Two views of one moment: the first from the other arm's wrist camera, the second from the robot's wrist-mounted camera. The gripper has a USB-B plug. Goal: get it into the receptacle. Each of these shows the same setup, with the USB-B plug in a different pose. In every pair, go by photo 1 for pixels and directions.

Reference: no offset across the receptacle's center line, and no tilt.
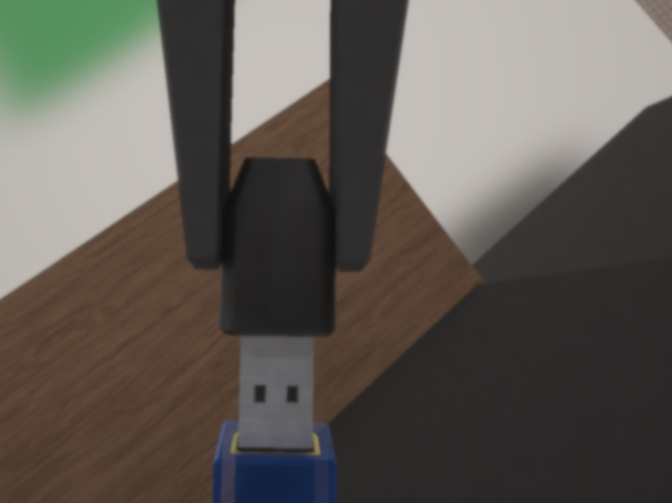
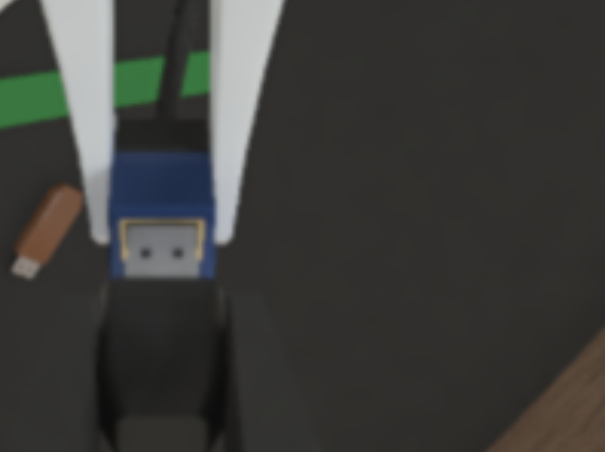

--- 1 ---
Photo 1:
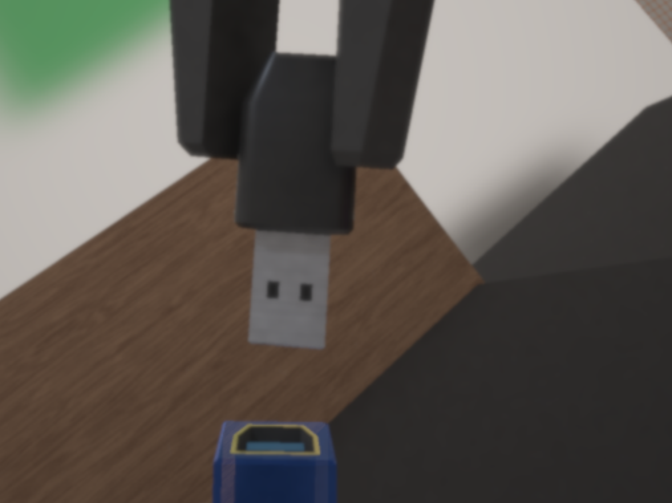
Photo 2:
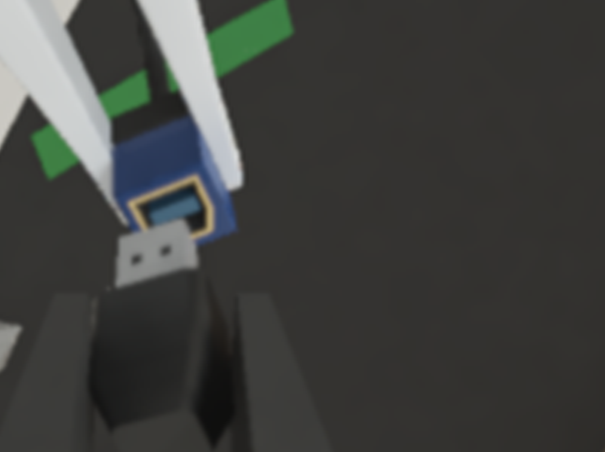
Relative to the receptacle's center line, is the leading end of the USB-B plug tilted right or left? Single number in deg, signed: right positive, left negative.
-3
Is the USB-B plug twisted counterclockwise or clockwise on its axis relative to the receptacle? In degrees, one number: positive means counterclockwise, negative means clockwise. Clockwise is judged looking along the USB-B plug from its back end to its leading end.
-3
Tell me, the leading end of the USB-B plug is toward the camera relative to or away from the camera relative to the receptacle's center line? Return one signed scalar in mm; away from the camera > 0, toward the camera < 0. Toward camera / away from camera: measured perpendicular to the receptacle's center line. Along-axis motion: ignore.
-3.4
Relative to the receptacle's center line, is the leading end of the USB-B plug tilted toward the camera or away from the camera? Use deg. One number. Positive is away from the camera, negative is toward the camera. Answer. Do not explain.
+2
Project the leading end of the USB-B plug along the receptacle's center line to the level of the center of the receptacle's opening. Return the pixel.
[286, 450]
